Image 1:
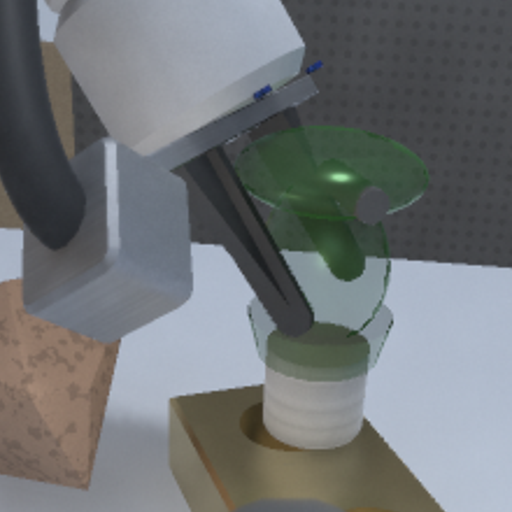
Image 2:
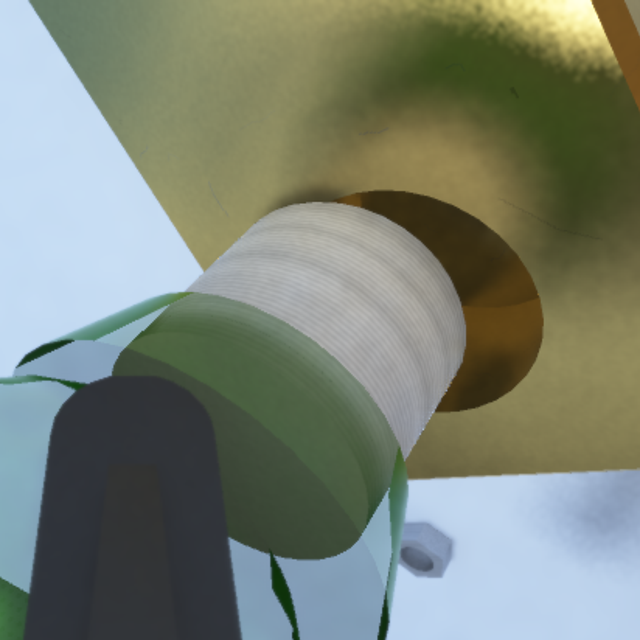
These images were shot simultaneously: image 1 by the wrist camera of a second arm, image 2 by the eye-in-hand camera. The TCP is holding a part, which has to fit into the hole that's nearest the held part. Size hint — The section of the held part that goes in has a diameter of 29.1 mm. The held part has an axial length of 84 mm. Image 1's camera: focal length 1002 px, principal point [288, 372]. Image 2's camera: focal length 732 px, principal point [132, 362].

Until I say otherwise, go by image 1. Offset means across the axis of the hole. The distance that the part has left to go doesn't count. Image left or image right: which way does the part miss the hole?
Image right
